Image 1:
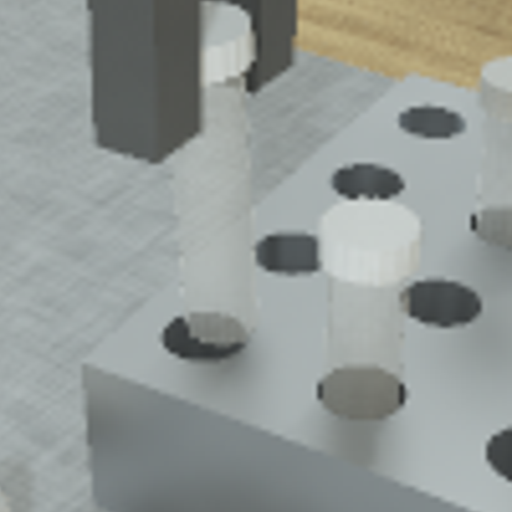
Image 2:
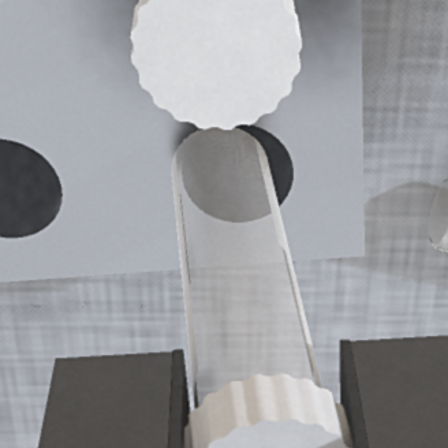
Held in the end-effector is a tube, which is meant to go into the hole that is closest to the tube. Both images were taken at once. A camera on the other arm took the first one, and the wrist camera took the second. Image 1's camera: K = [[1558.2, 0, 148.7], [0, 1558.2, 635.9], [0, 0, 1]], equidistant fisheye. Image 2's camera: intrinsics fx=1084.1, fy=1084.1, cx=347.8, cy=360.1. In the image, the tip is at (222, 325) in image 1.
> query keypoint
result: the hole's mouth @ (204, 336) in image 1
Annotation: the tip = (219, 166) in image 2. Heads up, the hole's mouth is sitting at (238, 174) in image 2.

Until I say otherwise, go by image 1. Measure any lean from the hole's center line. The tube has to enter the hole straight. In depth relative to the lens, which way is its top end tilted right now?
Toward the lens
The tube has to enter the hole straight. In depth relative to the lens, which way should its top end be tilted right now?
Away from the lens
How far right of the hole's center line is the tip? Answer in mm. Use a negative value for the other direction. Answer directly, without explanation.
3.9
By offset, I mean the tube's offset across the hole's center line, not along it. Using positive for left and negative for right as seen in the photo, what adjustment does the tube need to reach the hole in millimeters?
+3.9 mm
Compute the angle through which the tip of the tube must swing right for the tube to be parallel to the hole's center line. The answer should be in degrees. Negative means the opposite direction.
-2
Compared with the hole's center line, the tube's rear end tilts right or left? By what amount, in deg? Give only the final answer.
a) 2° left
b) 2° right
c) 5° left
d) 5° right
a
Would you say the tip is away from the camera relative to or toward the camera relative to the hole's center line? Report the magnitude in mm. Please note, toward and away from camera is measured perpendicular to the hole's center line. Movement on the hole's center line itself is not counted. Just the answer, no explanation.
away, 0.9 mm
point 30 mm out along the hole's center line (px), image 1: (201, 219)
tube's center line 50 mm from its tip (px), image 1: (207, 130)
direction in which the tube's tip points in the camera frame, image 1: [0.09, 0.63, 0.77]
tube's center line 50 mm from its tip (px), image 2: (251, 353)
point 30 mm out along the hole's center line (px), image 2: (242, 274)
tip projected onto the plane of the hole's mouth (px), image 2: (219, 160)
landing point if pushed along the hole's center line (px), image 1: (222, 333)
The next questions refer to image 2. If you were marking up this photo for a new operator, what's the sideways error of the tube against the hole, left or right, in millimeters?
Left, 3.0 mm
